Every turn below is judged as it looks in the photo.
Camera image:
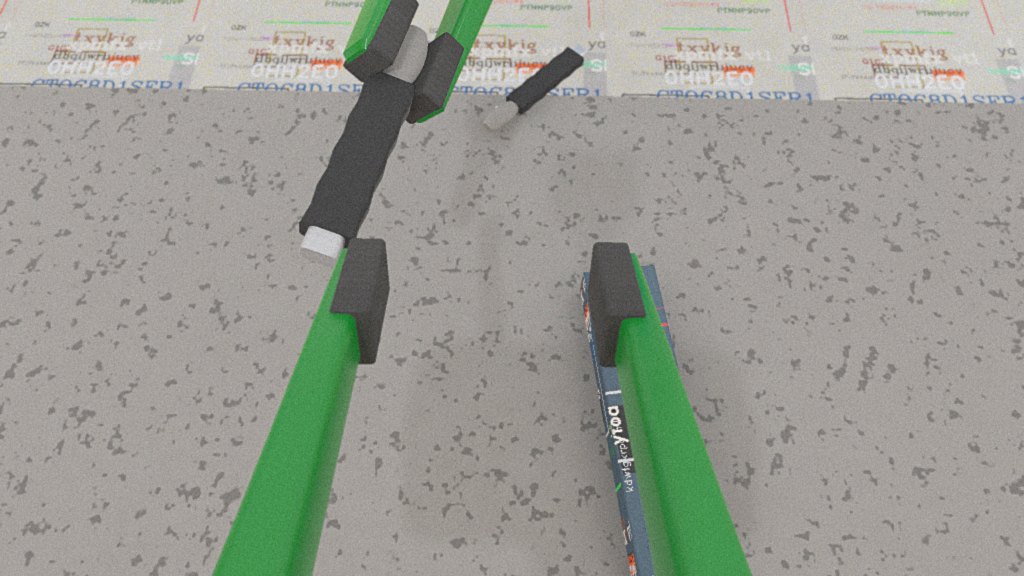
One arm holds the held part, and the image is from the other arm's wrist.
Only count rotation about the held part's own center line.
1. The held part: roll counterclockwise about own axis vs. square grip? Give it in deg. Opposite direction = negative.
31
